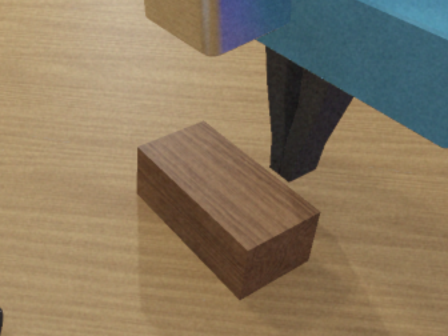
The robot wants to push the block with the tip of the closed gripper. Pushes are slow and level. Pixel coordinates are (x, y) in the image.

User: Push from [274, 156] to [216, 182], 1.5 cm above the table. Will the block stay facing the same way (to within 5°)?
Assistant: No.
